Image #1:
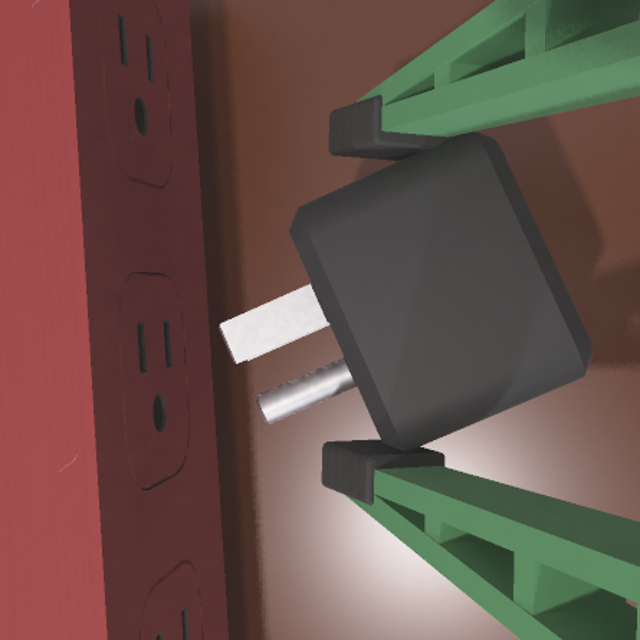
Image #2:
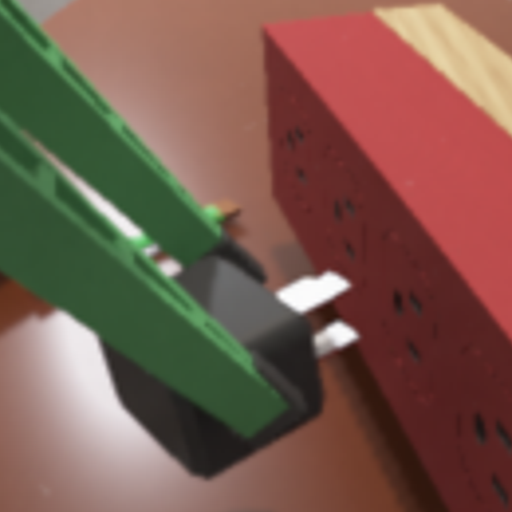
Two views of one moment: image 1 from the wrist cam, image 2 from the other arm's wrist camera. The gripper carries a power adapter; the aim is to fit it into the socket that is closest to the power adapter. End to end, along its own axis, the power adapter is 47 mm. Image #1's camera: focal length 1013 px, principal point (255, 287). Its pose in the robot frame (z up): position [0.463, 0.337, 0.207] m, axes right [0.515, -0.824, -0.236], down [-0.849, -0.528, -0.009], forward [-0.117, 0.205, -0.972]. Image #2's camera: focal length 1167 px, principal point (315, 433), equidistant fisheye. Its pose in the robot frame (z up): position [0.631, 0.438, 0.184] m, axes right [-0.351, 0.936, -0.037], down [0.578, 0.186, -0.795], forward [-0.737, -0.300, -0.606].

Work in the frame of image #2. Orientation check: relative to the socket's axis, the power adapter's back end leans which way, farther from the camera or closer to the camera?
closer
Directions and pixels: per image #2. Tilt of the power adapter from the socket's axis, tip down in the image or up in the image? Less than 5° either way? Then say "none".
up
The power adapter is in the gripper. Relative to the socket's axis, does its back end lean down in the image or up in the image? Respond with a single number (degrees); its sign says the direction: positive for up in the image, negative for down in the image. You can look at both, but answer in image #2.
-17
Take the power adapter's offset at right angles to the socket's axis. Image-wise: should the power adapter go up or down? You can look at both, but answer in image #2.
Down
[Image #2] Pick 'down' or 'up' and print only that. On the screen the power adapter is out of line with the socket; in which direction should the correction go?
down
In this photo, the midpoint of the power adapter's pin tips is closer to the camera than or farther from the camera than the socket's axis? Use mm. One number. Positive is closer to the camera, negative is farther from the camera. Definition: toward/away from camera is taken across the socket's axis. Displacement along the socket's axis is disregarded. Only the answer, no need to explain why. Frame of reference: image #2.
4.3
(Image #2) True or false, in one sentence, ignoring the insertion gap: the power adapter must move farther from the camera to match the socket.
True, it must move farther from the camera.
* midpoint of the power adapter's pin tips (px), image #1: (245, 375)
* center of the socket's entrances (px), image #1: (157, 377)
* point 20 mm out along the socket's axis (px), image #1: (276, 371)
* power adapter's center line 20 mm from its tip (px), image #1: (366, 322)
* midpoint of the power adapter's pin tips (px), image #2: (331, 297)
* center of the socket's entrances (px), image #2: (406, 315)
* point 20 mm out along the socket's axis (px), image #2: (318, 331)
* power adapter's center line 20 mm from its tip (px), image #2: (253, 339)
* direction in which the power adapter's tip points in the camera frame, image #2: [0.80, -0.47, 0.37]
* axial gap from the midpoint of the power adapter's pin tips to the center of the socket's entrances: 17.0 mm
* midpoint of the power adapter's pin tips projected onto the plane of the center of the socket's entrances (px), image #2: (407, 285)
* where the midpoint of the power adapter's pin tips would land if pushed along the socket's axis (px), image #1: (140, 380)
